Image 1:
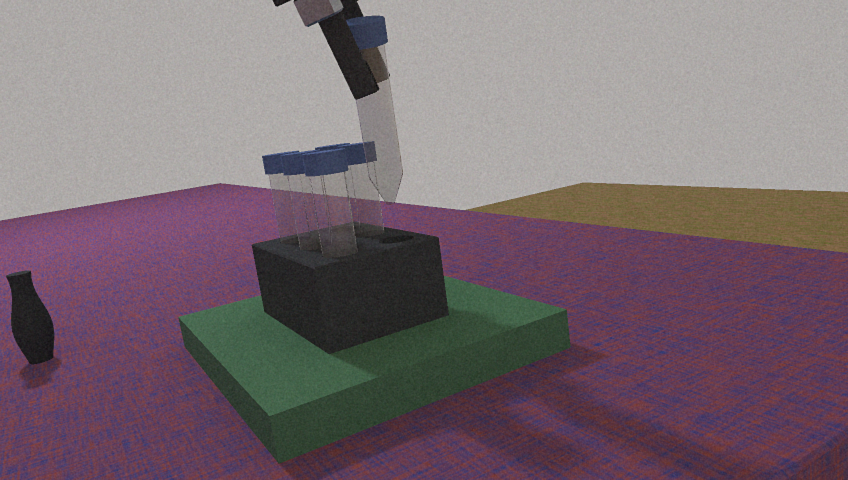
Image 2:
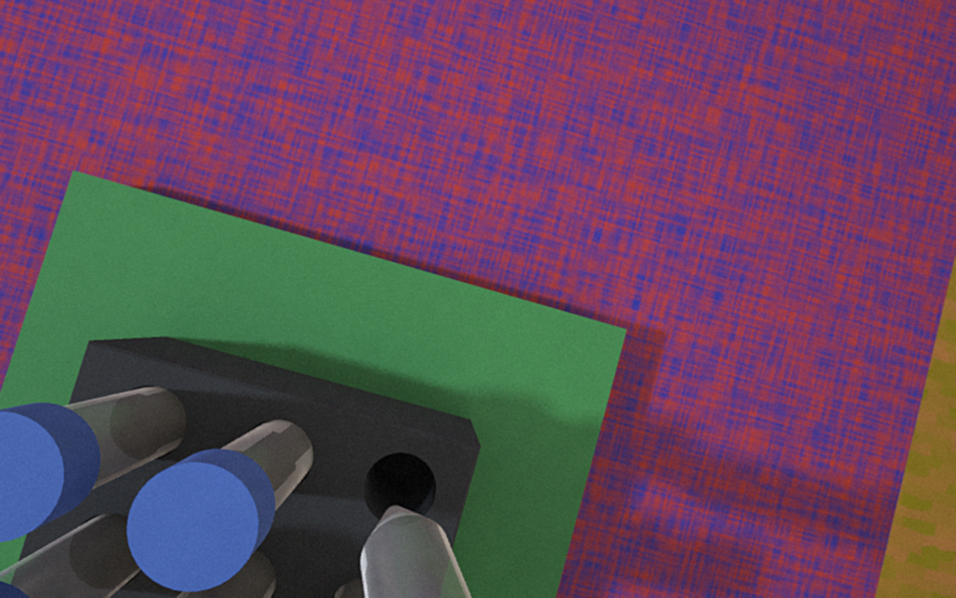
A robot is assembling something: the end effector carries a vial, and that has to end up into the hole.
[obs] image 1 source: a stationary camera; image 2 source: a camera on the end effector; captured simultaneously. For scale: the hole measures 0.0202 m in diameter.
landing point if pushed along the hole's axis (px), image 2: (399, 489)
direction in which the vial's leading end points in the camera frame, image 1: [0.12, 0.87, 0.47]
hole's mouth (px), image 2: (400, 489)

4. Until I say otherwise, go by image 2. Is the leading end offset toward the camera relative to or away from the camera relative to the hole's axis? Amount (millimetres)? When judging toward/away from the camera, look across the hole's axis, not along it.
0.3 mm away
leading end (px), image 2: (394, 514)
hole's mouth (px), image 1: (396, 239)
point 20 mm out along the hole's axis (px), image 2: (395, 512)
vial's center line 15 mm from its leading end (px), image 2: (404, 550)
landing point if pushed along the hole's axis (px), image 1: (395, 239)
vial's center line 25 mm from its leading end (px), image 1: (384, 162)

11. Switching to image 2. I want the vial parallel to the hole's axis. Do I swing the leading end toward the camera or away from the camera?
away

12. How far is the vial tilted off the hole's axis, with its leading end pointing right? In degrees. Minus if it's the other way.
-14

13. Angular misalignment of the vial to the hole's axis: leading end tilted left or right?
left
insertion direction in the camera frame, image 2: [-0.07, 0.04, 1.00]
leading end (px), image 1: (390, 203)

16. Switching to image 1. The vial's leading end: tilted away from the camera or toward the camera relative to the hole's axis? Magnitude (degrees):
17° away

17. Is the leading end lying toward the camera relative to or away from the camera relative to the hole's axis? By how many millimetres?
0.1 mm toward
